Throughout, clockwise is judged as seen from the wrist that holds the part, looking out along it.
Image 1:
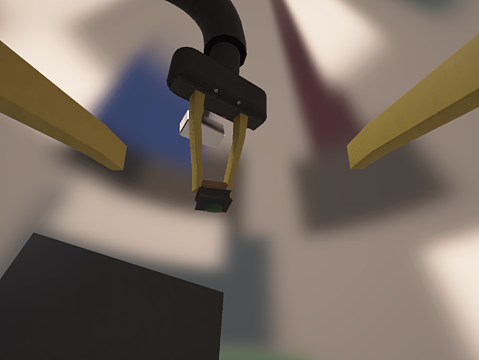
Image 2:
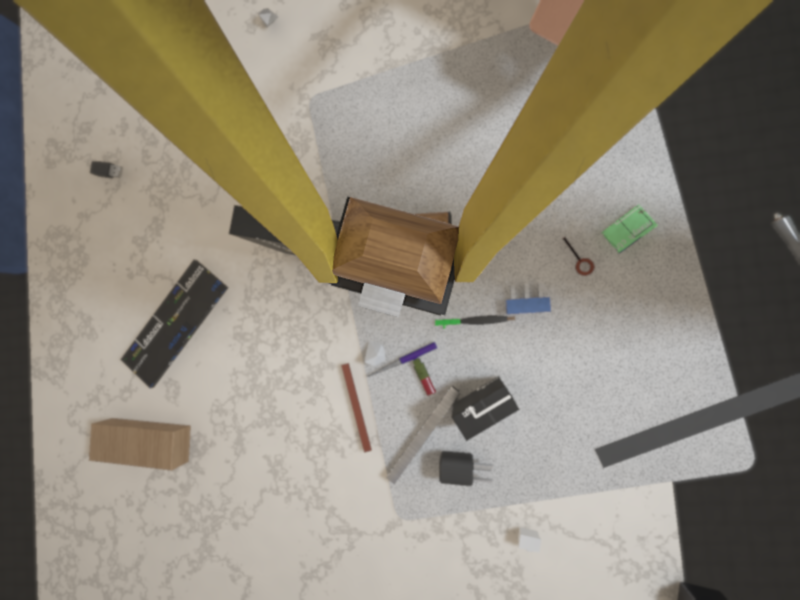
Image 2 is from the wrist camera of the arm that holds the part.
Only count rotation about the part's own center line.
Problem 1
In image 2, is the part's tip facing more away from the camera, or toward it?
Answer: away

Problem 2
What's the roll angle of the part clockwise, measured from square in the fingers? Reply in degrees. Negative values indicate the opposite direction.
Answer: +16

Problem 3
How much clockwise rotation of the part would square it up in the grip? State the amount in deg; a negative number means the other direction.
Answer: -16
